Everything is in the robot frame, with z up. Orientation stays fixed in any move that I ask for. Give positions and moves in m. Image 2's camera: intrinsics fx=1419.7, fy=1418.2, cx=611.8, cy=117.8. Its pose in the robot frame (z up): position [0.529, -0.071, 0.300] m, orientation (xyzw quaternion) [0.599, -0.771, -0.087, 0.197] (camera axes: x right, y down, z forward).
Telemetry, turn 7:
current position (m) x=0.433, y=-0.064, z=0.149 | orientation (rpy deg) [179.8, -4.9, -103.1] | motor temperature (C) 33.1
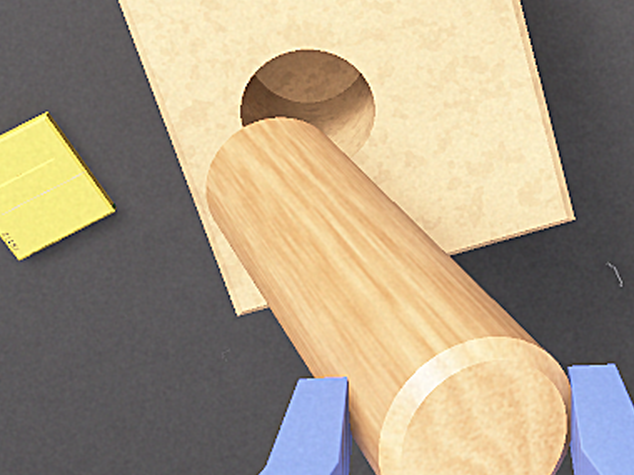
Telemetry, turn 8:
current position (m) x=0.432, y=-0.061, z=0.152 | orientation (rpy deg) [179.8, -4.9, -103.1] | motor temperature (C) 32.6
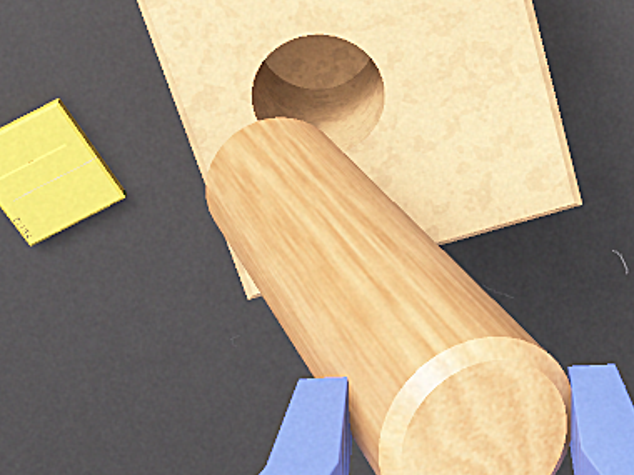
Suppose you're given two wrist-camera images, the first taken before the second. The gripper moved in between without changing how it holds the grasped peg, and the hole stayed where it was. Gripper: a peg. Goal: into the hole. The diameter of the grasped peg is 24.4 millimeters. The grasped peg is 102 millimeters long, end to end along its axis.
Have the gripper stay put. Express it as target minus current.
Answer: x=0.000, y=0.000, z=0.000
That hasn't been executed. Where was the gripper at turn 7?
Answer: x=0.433, y=-0.064, z=0.149
